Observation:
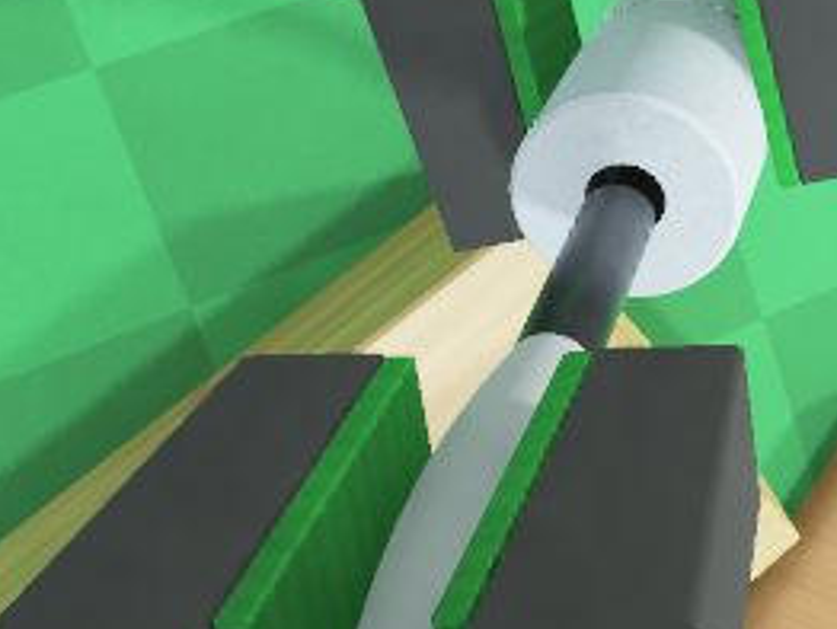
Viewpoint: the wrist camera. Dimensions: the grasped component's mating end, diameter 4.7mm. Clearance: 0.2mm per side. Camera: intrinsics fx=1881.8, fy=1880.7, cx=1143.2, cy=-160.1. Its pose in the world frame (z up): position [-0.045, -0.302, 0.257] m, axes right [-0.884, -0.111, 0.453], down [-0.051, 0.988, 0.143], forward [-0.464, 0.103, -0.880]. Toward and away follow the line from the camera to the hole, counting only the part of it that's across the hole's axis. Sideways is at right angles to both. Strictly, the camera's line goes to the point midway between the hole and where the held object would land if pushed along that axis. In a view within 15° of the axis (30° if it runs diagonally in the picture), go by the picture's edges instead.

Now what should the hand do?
It's lined up and straight, so push it straight in.

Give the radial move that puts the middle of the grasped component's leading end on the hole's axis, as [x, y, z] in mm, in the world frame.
[0.0, -0.2, 0.0]

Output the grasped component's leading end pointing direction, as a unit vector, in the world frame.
[-0.39, -0.21, -0.90]

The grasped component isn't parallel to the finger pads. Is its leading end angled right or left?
Left

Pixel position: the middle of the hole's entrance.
[625, 199]

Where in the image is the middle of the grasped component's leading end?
[618, 216]

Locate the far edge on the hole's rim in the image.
[609, 231]

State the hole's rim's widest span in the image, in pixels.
83 px

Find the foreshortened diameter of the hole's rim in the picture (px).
70 px

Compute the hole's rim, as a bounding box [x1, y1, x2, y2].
[584, 163, 665, 235]

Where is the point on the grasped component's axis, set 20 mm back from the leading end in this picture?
[532, 411]

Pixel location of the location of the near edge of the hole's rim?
[641, 167]

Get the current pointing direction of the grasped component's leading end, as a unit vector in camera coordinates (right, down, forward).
[-0.04, -0.32, 0.95]

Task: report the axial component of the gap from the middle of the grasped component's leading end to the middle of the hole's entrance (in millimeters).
2 mm

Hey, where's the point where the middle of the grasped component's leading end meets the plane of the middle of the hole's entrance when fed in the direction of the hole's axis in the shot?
[625, 202]
